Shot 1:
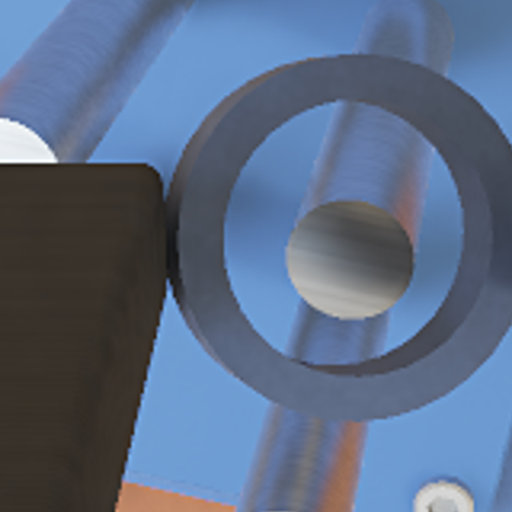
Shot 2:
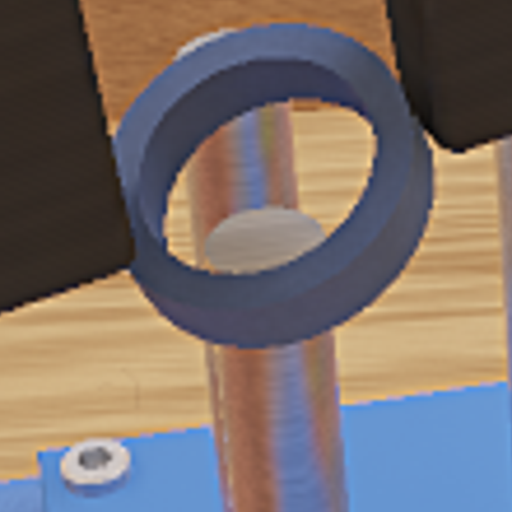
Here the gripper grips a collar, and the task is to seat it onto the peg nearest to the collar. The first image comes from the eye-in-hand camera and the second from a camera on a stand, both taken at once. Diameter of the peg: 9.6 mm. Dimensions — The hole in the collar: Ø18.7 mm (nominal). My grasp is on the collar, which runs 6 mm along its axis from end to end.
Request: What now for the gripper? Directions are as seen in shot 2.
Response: Tilt the collar's back end 15° to the right and 23° further from the camera, pivoting on its leading end. Shift the collar 0.004 m further from the camera. Then slide it straight on.
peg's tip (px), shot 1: (350, 259)
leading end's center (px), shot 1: (336, 232)
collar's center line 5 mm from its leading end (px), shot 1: (354, 237)
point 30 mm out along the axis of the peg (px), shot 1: (302, 446)
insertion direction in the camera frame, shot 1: [0.08, -0.36, 0.93]
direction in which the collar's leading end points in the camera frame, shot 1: [-0.27, -0.05, 0.96]
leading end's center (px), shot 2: (281, 205)
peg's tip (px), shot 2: (265, 243)
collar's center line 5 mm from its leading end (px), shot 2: (261, 172)
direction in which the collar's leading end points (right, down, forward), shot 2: [0.23, 0.60, 0.77]
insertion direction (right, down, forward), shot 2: [0.04, 0.89, 0.46]
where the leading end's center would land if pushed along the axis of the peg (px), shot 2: (287, 274)
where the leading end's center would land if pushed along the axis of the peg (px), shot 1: (345, 200)
